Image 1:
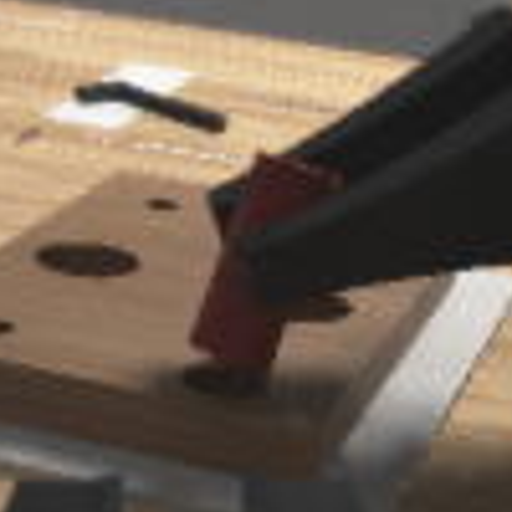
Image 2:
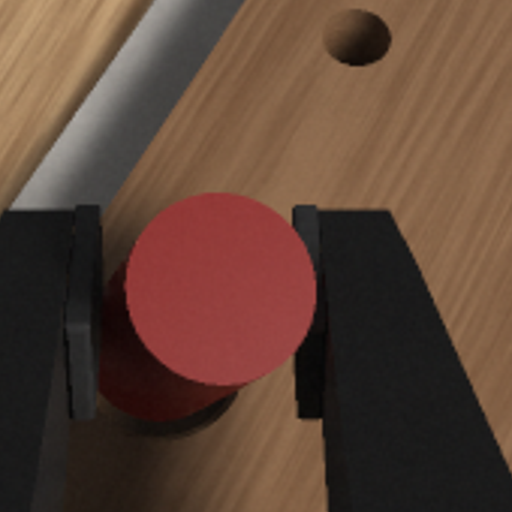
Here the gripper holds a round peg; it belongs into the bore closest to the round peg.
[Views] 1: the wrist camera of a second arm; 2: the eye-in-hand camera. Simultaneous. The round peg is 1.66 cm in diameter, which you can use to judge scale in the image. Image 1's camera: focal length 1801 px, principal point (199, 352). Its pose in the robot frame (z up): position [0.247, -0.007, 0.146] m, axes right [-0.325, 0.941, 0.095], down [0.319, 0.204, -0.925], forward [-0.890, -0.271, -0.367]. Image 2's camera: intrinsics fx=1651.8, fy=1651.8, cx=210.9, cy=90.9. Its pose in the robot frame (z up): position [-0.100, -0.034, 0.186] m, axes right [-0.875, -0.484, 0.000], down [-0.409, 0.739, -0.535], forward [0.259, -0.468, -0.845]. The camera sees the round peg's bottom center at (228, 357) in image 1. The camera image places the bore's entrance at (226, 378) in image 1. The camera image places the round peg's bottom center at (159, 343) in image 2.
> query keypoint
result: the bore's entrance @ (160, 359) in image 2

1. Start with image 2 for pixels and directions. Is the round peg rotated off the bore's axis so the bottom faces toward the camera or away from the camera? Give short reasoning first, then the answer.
Bottom at (159, 343)
30 mm back along its center line: (204, 302)
If it were straight, that would be at (150, 211)
The difference has a component of 86.0 px toward the camera
At about 9.79 px/mm, that's 86.0 / 9.79 = 8.8 mm
Its top leans asin(8.8 / 30) = 17° that way, so its bottom points away from the camera
=> away
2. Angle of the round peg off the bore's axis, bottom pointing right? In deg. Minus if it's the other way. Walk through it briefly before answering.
Bottom at (159, 343)
30 mm back along its center line: (204, 302)
If it were straight, that would be at (150, 211)
The difference has a component of 47.9 px right
At about 10.9 px/mm, that's 47.9 / 10.9 = 4.4 mm
Its top leans asin(4.4 / 30) = 8° that way, so its bottom points left
=> -8
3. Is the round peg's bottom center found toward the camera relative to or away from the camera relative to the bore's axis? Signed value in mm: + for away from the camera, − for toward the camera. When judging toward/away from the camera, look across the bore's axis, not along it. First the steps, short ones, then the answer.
Image 2: bottom at (159, 343), bore at (160, 359)
Image 1: bottom at (228, 357), bore at (226, 378)
Let g be the gap along the axis, d the offset away from image 2's camera, and s the offset to the right in image 2
s ≈ 0.0 mm
In image 2 it looks 1.7 mm out along the axis: 0.39 g + 0.92 d = 1.7
In image 1 it looks 4.1 mm out along the axis: 0.93 g - 0.11 d + 0.36 s = 4.1
Solving: g = 4.4 mm, d = 0.0 mm
=> 0.0
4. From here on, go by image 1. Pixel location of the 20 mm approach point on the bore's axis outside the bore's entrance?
(237, 280)
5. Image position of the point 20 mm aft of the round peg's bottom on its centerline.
(264, 258)
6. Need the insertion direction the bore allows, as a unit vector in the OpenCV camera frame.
[-0.10, 0.93, 0.37]
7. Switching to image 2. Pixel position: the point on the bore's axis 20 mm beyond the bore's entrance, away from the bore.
(154, 279)
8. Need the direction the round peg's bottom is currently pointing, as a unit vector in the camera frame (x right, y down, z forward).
[-0.17, 0.27, 0.95]
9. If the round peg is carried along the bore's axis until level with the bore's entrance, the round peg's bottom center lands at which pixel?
(160, 359)
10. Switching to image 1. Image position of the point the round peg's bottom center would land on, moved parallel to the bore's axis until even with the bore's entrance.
(226, 378)
